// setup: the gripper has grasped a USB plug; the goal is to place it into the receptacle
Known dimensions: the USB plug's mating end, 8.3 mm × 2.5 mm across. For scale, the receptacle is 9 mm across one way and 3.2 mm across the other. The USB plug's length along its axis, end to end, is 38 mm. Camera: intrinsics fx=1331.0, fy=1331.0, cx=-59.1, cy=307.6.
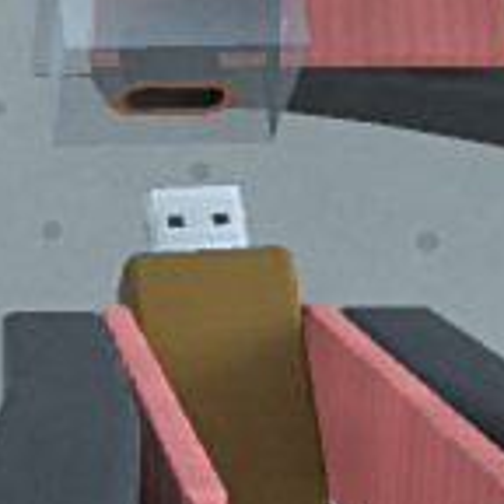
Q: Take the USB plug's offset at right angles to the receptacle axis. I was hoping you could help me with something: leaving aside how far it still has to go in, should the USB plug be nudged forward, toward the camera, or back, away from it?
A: back
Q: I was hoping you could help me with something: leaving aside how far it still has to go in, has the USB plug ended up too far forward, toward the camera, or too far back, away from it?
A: forward
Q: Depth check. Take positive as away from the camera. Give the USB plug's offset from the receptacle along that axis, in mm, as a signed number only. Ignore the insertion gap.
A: -2.6
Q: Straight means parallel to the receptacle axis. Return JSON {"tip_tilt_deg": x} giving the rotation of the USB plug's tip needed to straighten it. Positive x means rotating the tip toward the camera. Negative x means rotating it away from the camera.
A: {"tip_tilt_deg": -5}
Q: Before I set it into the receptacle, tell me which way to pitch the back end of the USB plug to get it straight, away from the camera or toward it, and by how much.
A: Toward the camera by 5°
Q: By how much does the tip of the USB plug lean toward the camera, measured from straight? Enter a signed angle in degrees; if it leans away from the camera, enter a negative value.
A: 5°
